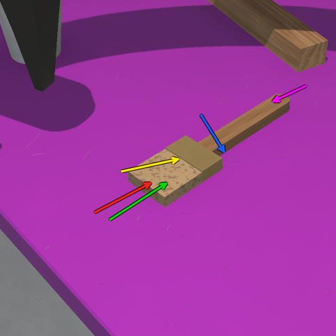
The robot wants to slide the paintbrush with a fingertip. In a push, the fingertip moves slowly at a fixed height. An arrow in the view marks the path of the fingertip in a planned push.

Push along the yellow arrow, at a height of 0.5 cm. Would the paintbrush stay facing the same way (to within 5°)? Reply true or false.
false
